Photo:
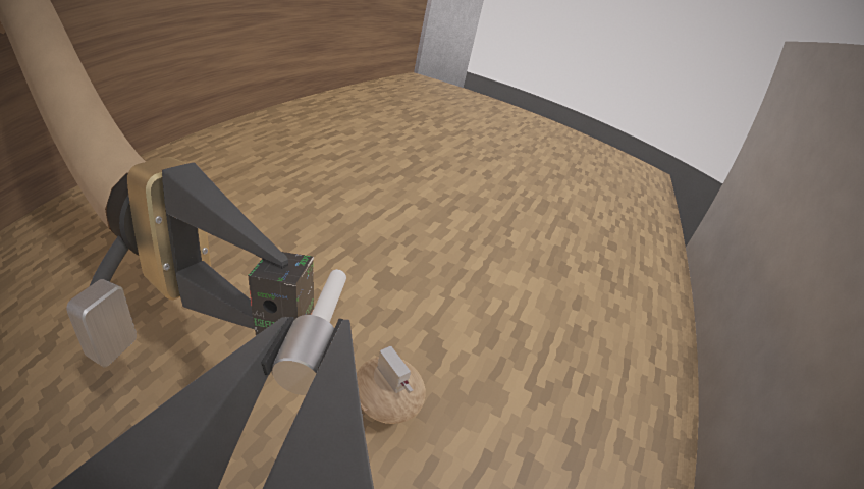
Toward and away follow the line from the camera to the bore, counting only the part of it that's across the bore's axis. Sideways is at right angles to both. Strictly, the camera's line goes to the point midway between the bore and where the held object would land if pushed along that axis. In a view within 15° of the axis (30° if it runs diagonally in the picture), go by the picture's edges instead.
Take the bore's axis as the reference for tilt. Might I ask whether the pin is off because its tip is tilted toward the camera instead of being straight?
Yes
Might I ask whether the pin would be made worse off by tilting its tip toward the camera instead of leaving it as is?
Yes
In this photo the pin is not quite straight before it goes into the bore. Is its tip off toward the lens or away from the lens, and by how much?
Toward the lens, 3°
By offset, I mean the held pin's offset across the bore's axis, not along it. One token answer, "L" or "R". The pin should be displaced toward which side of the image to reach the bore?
L
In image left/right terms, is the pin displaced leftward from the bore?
No
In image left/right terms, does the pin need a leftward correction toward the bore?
Yes
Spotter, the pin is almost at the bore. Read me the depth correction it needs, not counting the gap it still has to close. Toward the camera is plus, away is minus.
-36 mm
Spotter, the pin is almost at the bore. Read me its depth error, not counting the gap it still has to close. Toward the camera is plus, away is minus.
+36 mm
